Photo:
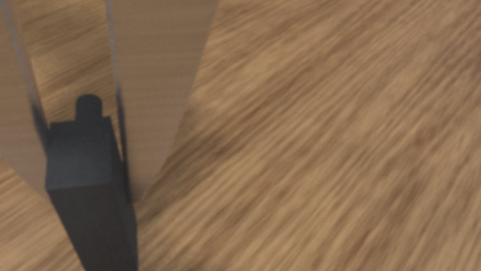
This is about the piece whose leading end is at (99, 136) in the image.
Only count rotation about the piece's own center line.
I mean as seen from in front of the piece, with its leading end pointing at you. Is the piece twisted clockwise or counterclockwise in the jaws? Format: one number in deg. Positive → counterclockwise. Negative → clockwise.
-5.0

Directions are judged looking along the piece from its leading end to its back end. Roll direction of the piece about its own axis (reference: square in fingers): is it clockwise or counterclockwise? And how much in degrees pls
Clockwise, 5.0 degrees
